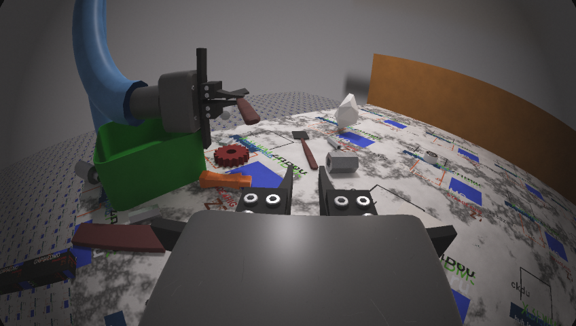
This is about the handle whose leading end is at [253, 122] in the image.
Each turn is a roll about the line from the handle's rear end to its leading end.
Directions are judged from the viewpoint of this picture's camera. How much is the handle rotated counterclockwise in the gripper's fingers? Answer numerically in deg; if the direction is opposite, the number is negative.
12.4
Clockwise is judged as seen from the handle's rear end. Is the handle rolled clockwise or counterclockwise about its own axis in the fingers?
clockwise
